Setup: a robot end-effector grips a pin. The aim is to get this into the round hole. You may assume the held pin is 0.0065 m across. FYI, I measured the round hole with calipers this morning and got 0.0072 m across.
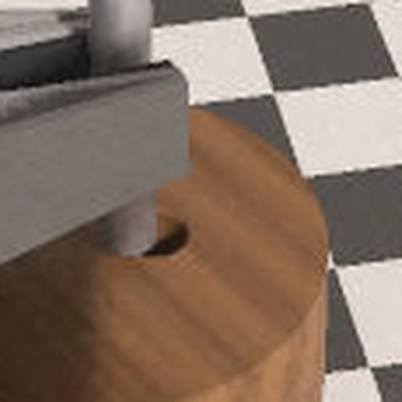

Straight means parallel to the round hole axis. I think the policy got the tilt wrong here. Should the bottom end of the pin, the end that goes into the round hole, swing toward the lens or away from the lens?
away
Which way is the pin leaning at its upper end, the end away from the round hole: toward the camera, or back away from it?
Back away from it
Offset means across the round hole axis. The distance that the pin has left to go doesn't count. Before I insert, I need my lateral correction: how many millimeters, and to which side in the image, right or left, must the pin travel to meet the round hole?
3.0 mm, right
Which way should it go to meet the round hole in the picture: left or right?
Right
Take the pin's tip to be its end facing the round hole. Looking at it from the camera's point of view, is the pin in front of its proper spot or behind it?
front
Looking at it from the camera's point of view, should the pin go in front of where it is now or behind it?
behind
